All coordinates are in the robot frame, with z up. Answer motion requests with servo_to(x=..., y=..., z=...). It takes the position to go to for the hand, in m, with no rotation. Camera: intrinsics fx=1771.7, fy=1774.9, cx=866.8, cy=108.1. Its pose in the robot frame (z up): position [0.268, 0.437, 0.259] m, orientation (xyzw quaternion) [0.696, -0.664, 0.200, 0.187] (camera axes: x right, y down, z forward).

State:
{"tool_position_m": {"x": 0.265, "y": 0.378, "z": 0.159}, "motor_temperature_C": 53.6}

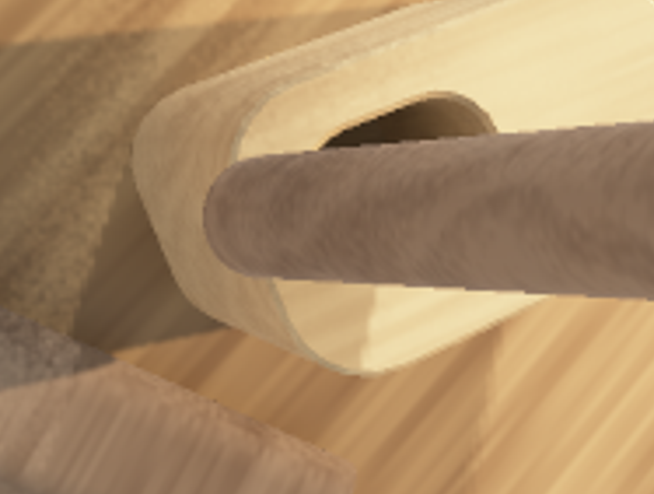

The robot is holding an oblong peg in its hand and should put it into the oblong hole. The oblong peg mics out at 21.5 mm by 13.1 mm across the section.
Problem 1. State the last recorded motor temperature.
53.6 C
